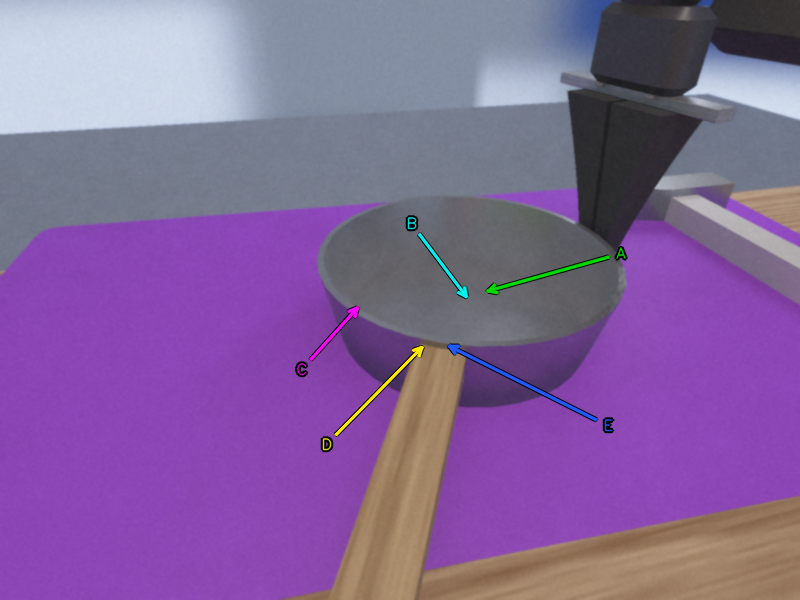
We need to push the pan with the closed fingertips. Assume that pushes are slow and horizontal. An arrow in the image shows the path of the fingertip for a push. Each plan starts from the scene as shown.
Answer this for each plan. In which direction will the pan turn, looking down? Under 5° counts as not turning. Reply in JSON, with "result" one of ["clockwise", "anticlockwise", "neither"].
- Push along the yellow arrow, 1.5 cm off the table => {"result": "neither"}
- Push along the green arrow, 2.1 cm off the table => {"result": "neither"}
